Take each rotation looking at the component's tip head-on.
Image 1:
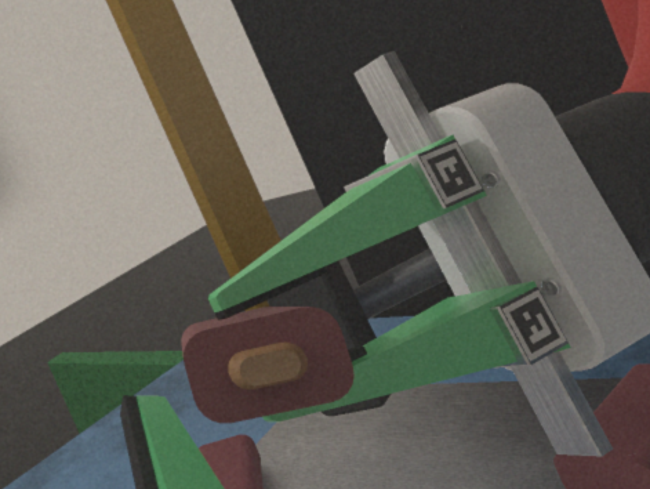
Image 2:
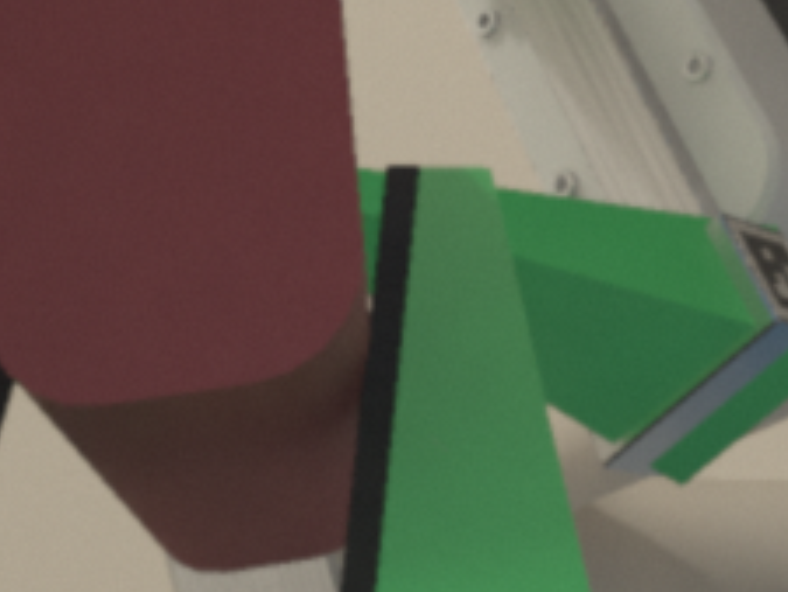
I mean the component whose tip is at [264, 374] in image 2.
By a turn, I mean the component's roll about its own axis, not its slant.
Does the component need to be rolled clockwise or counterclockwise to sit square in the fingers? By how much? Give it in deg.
Counterclockwise, 9 degrees

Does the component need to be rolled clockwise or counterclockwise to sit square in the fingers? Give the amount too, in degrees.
Counterclockwise, 9 degrees
